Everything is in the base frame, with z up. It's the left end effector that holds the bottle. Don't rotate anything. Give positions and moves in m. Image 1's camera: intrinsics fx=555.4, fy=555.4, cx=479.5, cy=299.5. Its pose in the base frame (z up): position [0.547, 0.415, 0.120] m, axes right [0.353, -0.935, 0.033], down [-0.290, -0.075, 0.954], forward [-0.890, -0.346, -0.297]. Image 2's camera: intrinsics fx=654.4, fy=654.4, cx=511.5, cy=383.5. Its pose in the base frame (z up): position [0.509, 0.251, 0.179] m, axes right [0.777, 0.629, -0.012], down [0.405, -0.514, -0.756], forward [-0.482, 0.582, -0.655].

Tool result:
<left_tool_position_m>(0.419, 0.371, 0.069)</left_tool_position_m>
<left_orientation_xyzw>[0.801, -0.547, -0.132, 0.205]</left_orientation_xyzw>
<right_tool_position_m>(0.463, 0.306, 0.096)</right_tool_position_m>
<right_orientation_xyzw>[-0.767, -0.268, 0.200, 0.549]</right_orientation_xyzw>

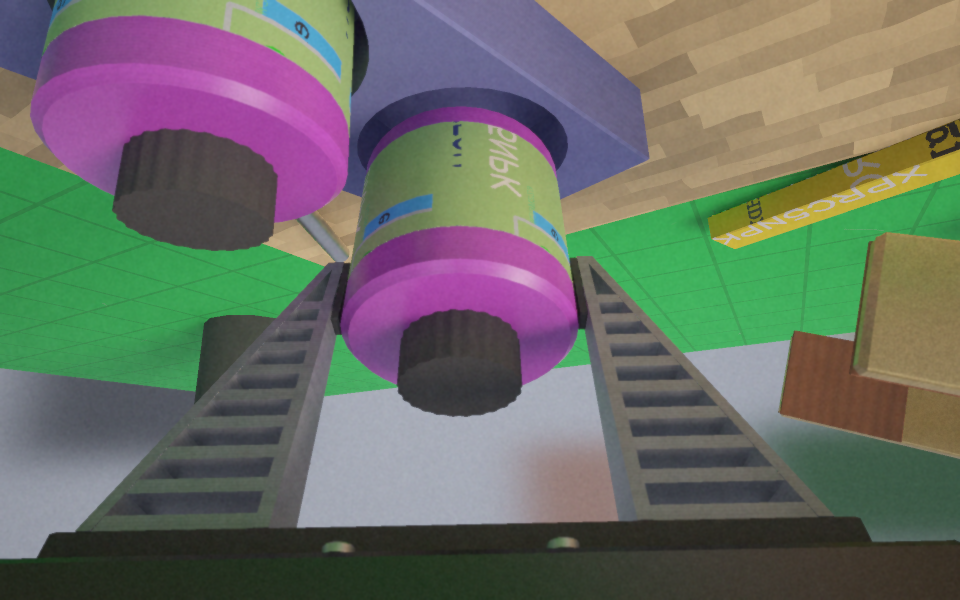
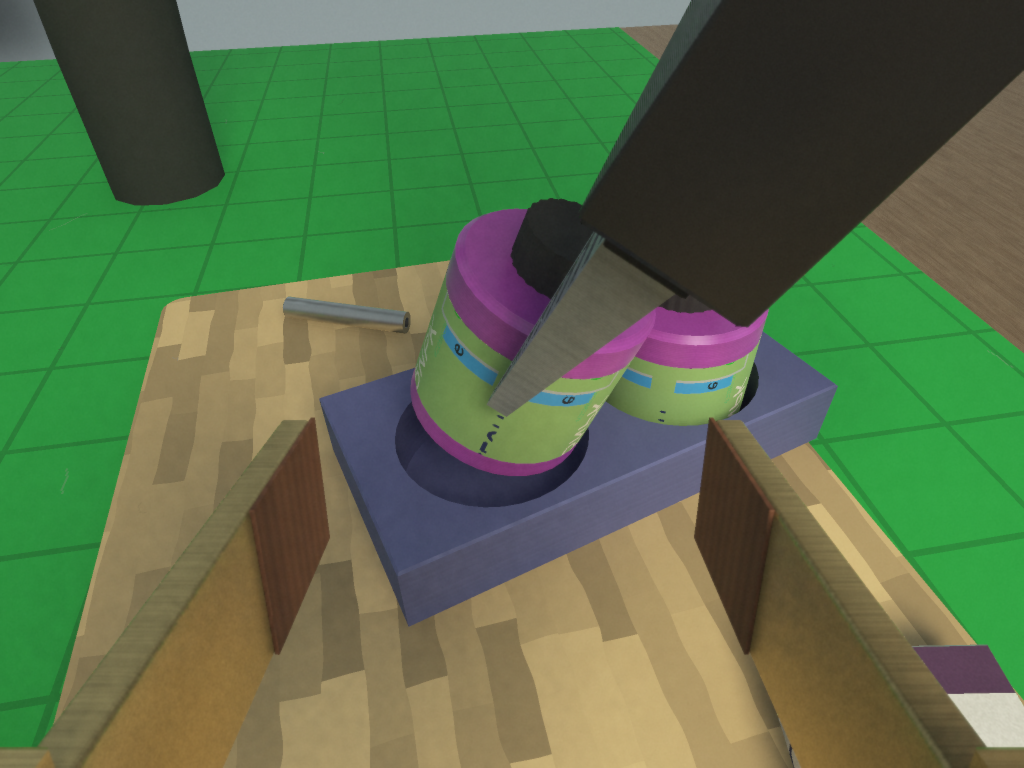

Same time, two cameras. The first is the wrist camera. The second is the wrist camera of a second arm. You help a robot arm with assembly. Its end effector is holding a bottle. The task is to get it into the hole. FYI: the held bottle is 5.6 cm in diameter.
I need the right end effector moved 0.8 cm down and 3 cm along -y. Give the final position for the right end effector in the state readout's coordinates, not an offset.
(0.463, 0.276, 0.088)
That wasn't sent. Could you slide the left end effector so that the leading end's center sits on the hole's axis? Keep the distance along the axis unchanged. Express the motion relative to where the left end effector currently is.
(-0.001, -0.001, 0.000)
